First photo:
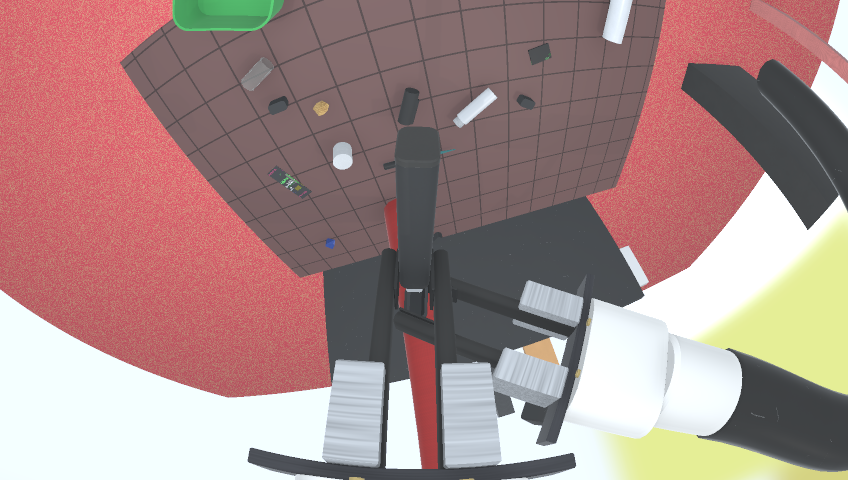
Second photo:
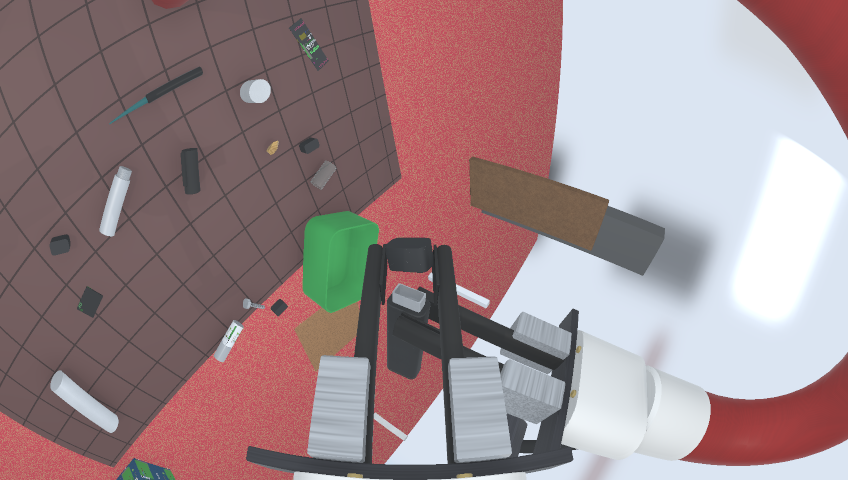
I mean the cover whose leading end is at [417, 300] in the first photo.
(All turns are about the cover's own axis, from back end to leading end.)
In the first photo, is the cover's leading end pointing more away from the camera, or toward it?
Toward
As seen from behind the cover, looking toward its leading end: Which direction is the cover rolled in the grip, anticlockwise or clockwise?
Clockwise
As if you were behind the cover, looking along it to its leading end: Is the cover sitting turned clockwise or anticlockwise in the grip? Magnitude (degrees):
Clockwise, 27°
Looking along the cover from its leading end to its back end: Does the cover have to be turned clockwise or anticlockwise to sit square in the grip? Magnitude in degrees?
Clockwise, 27°
